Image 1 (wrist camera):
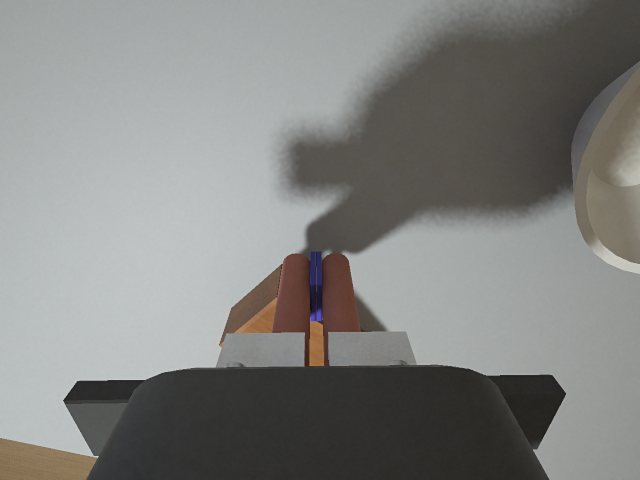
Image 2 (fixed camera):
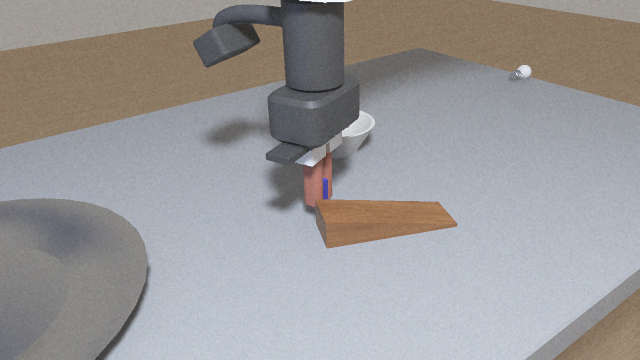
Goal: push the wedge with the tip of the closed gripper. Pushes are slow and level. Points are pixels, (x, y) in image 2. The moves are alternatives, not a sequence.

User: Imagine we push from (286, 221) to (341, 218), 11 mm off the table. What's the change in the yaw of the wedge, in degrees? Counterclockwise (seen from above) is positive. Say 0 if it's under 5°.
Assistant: 0

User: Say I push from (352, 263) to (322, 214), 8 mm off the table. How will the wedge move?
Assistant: It slides, and turns clockwise by about 40° (seen from above).

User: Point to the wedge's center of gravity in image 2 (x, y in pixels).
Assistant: (369, 219)

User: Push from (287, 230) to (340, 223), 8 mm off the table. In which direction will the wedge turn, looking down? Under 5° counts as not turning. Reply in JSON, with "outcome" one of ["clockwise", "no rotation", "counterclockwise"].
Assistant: {"outcome": "no rotation"}
